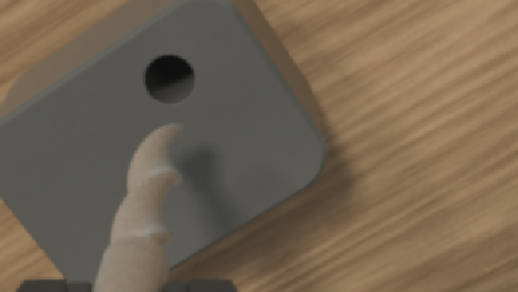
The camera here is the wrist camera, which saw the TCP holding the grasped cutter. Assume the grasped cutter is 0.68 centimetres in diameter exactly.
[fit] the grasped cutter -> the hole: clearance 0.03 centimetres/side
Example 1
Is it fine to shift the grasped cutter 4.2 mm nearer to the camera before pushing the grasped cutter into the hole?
Yes. It's already straight, so go ahead.
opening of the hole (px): [169, 80]
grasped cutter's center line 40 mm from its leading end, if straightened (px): [145, 271]
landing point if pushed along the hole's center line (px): [168, 108]
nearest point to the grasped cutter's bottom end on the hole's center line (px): [165, 108]
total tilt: 2 degrees
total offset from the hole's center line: 4.2 mm
